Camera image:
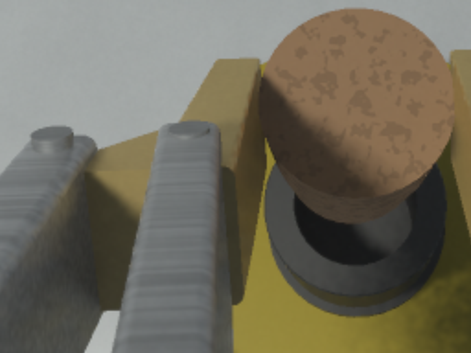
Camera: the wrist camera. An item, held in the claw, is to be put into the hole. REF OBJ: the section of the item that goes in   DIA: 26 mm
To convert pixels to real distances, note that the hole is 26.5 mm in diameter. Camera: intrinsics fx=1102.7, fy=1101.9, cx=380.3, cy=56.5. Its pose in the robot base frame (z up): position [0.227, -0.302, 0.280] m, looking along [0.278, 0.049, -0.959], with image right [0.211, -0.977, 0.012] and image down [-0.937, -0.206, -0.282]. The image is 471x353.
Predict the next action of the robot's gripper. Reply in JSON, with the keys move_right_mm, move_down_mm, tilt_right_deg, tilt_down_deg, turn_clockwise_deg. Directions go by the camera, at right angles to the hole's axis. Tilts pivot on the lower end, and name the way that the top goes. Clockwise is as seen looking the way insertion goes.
{"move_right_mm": 0.0, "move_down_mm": -0.2, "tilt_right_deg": -2, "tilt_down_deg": 2, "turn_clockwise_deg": 0}
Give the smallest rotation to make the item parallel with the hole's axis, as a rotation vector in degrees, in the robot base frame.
[-1, -2, 0]
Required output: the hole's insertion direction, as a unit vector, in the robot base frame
[0.00, 0.00, -1.00]
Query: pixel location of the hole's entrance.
(355, 203)
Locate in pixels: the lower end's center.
(352, 156)
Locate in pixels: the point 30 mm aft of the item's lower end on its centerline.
(356, 108)
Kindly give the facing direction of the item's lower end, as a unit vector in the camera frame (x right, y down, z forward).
[-0.05, 0.31, 0.95]
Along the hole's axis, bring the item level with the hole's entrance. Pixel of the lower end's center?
(355, 204)
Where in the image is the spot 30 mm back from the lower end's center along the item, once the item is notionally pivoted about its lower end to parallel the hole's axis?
(349, 115)
